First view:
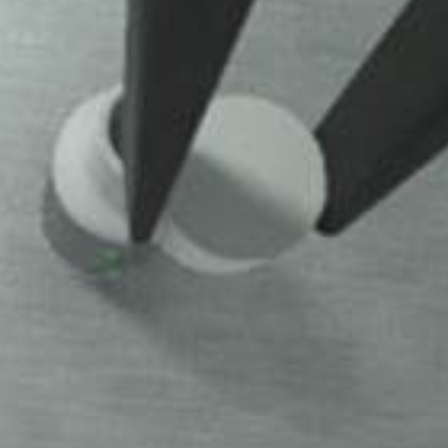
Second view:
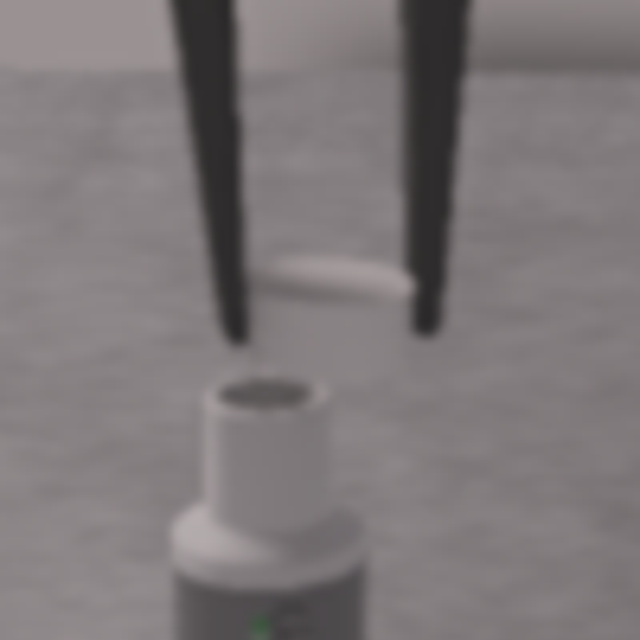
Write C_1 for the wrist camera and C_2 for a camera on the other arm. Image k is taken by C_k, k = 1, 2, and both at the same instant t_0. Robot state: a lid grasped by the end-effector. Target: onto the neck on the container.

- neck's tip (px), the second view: (267, 394)
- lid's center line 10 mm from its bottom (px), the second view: (329, 291)

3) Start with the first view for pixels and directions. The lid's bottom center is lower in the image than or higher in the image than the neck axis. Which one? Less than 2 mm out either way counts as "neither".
lower

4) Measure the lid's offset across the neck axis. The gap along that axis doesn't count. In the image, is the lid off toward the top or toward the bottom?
Bottom
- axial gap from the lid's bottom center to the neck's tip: 9.2 mm
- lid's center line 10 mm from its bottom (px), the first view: (238, 180)
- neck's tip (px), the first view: (154, 129)
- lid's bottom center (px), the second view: (326, 359)
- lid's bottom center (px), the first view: (217, 196)
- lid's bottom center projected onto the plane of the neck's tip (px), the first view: (203, 209)
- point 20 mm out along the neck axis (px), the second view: (266, 262)

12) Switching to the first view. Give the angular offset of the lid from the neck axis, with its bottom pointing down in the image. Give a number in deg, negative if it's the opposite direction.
-1

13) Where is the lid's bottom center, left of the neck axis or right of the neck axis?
right
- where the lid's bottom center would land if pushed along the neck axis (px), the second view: (326, 421)
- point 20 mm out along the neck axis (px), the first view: (180, 87)
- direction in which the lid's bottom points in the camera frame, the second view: [-0.08, 0.96, 0.26]

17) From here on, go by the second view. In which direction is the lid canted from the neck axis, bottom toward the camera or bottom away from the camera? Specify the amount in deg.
0 deg

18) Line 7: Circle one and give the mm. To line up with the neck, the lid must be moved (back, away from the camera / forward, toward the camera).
Back, away from the camera, 12.5 mm
